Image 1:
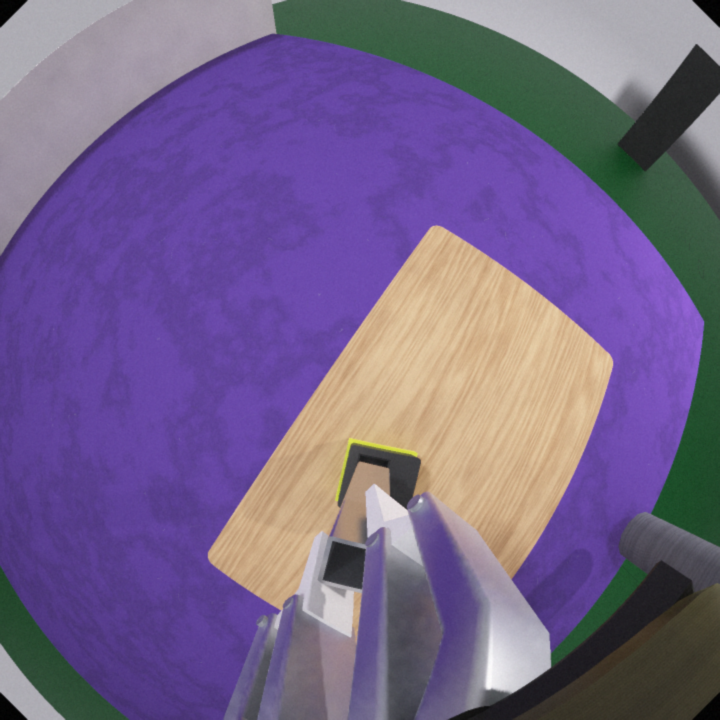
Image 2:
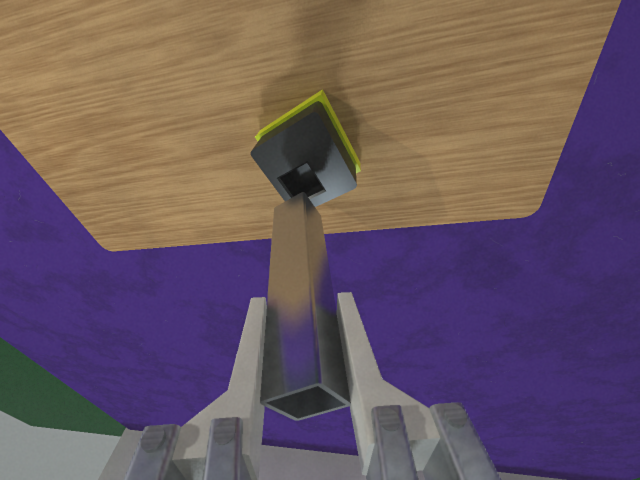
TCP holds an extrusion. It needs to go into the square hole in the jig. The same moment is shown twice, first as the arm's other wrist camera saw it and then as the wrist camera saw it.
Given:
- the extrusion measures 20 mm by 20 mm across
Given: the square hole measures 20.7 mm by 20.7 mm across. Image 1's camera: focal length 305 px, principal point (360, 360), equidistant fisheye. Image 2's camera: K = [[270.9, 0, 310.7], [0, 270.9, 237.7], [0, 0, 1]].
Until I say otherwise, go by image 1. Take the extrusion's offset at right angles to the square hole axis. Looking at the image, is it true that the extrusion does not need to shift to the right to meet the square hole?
No
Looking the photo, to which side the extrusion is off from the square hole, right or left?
Left
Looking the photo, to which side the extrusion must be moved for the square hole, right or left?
Right
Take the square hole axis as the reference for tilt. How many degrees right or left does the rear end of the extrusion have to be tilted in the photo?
7° right.
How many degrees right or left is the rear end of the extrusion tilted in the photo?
7° left.
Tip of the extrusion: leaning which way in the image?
Right
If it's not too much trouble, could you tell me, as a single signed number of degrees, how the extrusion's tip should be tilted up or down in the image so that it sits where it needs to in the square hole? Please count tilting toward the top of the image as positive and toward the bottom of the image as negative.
-7°
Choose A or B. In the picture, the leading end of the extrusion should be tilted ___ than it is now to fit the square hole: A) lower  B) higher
A
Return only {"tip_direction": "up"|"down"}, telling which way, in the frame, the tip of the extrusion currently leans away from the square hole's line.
{"tip_direction": "up"}
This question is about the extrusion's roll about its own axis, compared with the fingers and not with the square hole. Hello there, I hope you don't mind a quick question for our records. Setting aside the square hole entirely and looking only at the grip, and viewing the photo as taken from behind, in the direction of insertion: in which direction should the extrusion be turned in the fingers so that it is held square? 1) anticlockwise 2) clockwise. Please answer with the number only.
2
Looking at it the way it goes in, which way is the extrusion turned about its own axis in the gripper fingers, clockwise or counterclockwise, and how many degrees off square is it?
30° counterclockwise
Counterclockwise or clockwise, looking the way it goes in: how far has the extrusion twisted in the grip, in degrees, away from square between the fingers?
counterclockwise, 30 degrees
